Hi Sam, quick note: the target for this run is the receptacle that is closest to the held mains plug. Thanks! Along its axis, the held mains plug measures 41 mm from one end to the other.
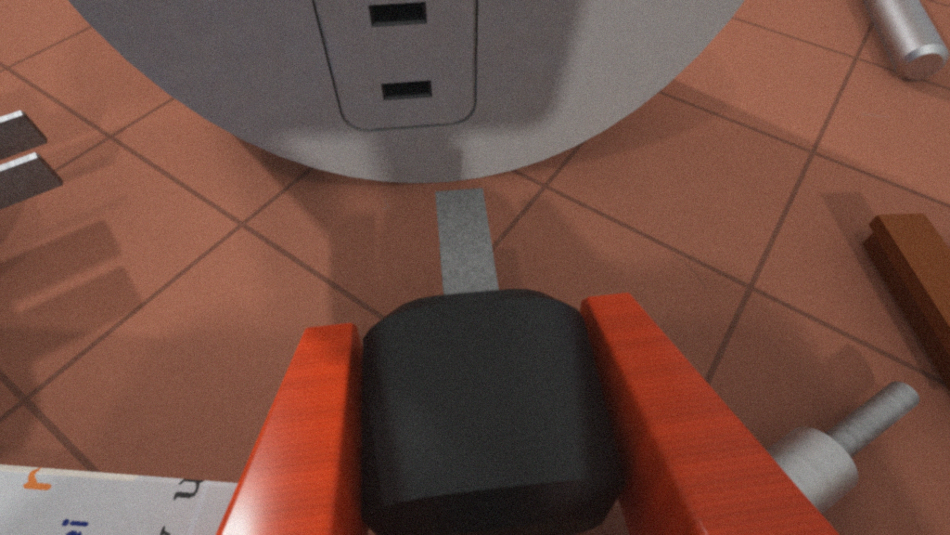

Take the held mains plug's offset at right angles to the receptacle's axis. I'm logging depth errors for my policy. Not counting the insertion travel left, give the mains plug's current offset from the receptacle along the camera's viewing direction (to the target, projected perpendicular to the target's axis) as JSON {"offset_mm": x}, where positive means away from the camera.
{"offset_mm": 10.8}
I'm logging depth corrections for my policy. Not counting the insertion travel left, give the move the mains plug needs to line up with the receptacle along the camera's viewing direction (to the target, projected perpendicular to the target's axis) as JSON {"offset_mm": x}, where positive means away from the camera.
{"offset_mm": -10.8}
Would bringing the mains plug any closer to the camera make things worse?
No
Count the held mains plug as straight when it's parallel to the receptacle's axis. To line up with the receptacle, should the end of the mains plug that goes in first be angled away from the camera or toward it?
away
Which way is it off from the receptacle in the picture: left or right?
Right
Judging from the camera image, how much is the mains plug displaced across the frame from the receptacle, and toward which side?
5.3 mm toward the right
